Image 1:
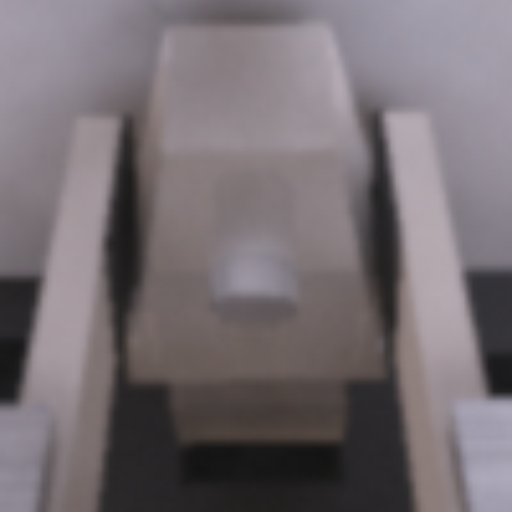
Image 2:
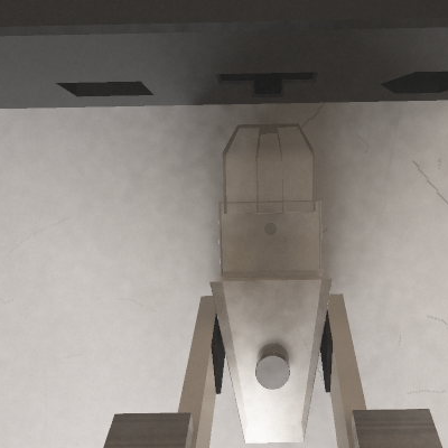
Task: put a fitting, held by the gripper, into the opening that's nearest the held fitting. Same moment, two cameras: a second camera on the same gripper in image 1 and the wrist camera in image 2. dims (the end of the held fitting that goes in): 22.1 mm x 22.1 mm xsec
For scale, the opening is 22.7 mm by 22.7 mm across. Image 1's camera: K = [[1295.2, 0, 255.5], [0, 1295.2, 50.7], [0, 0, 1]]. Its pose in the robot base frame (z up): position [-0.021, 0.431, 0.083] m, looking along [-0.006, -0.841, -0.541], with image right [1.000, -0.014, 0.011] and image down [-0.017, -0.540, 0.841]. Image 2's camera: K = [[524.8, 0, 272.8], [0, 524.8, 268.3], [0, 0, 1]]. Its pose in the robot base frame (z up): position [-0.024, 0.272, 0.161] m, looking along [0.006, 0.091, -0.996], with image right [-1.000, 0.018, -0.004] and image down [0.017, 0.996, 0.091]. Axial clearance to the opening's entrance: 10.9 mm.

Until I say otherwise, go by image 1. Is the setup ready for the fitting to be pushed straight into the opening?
Yes. It's lined up and straight, so slide it straight in.
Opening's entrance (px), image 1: [261, 402]
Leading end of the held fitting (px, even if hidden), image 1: [260, 378]
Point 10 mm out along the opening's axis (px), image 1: [260, 380]
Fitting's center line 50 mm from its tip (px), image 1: [254, 231]
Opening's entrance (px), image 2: [267, 86]
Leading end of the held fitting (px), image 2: [268, 129]
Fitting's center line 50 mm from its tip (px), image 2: [272, 318]
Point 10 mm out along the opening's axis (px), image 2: [268, 125]
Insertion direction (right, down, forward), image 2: [-0.02, -1.00, -0.09]
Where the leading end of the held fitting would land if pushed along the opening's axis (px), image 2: [267, 86]
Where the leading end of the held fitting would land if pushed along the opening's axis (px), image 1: [261, 401]

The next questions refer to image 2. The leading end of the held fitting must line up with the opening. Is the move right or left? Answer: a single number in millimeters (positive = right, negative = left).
0.0
